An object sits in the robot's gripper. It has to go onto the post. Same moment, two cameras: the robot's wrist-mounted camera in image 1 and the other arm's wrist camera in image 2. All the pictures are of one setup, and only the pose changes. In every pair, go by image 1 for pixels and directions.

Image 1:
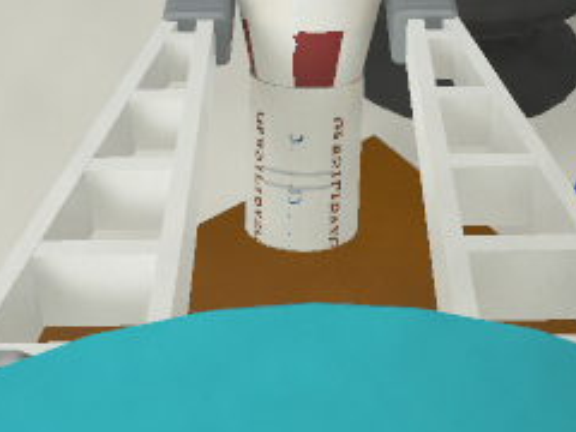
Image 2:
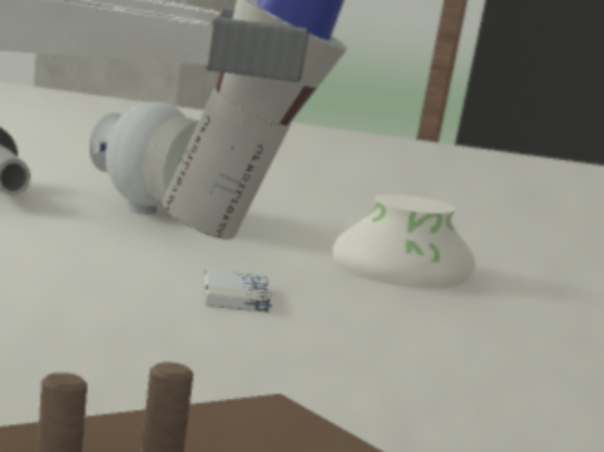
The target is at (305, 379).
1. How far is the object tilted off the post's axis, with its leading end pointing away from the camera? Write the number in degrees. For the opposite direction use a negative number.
-19.1
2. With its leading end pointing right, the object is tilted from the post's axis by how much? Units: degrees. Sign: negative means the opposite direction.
-2.3
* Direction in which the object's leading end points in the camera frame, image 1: [-0.04, 0.98, 0.19]

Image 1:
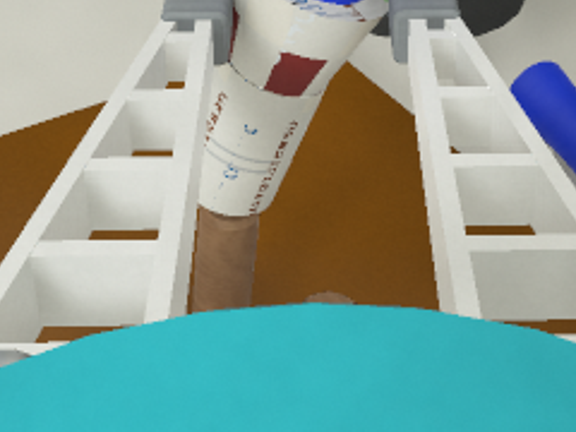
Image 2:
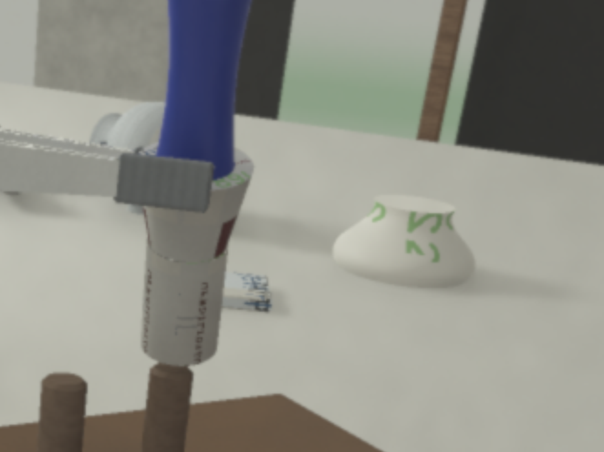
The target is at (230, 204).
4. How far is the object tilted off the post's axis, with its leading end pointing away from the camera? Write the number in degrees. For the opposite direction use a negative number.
0.9
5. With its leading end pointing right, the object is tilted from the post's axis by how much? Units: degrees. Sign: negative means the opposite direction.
-15.0
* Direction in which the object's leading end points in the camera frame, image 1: [-0.37, 0.81, 0.46]

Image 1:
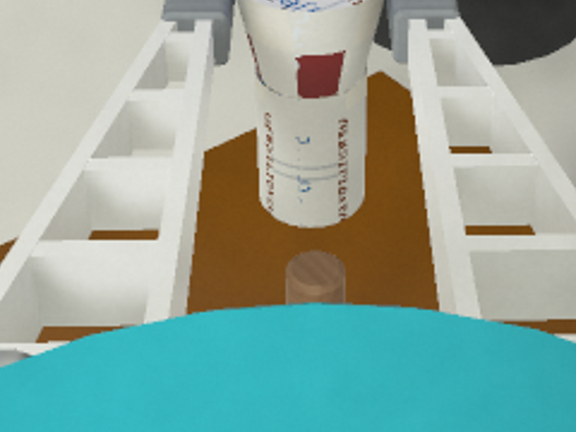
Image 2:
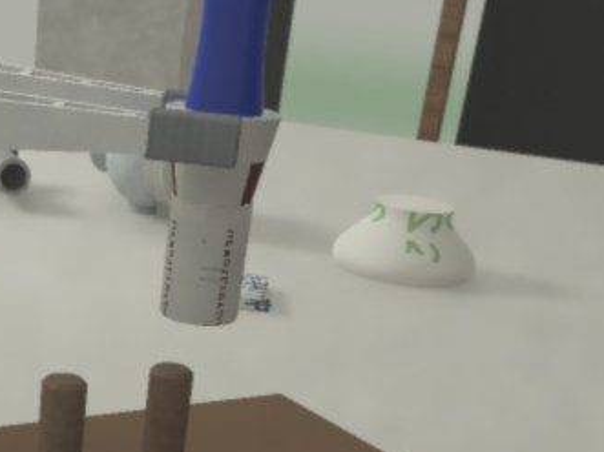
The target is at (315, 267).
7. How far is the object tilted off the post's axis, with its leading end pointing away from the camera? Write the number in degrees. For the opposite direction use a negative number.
0.0
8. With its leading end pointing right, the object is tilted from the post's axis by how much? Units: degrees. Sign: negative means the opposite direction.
0.0
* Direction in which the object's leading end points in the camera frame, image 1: [0.00, 0.88, 0.48]

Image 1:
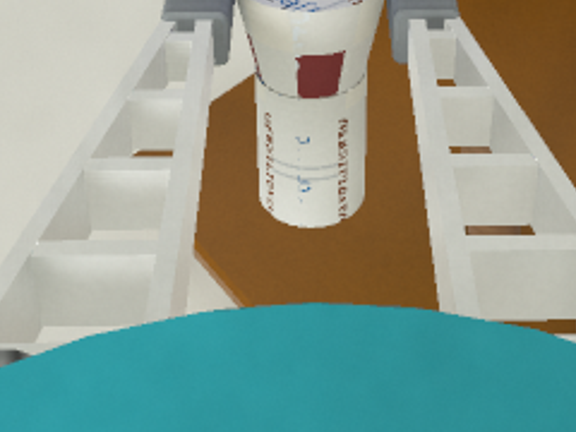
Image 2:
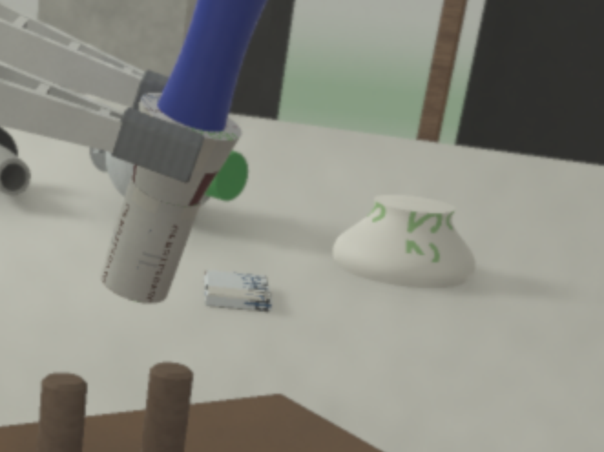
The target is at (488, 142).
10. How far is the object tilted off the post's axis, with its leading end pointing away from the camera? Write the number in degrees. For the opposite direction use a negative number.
-13.0
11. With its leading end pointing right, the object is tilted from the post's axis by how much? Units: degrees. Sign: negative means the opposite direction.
-8.7
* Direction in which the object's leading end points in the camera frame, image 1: [0.00, 0.88, 0.48]

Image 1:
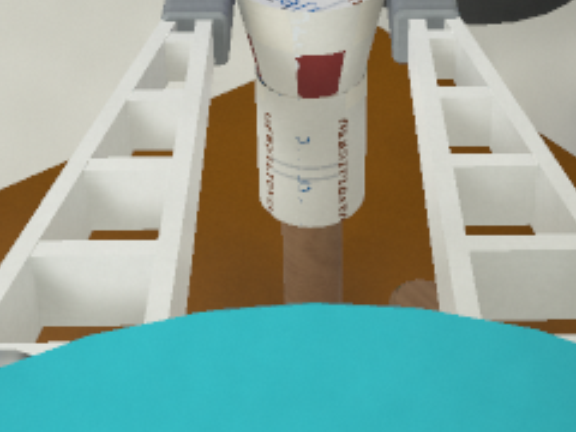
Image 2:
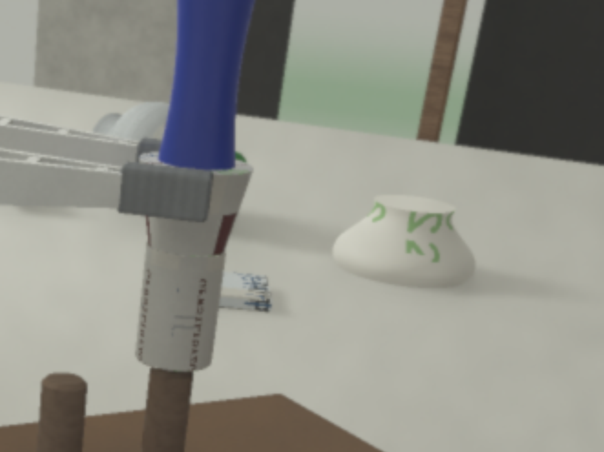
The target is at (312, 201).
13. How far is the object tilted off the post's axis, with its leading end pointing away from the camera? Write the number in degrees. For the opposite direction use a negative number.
0.0
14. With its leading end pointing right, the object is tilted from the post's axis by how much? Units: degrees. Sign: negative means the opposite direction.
0.0
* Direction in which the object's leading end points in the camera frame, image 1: [0.00, 0.88, 0.48]
